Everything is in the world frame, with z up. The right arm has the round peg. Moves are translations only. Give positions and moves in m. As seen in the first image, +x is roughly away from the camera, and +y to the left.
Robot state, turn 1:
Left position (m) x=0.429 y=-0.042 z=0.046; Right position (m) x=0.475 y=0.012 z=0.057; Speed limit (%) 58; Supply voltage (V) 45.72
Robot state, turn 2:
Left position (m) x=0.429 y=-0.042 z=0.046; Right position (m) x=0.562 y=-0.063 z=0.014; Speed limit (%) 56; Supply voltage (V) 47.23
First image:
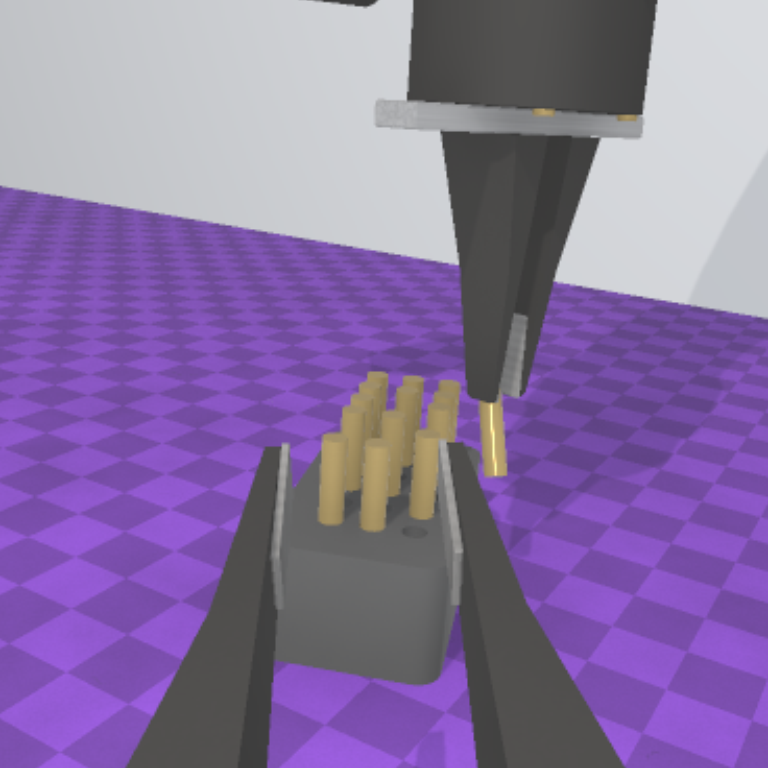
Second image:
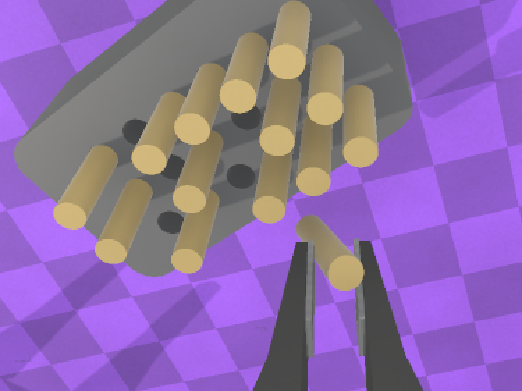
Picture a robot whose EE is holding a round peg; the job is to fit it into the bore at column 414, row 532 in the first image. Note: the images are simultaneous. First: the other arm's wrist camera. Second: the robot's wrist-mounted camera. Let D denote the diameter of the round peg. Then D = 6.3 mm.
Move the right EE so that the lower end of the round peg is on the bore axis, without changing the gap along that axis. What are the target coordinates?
x=0.535 y=-0.044 z=0.014
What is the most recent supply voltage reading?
47.23 V
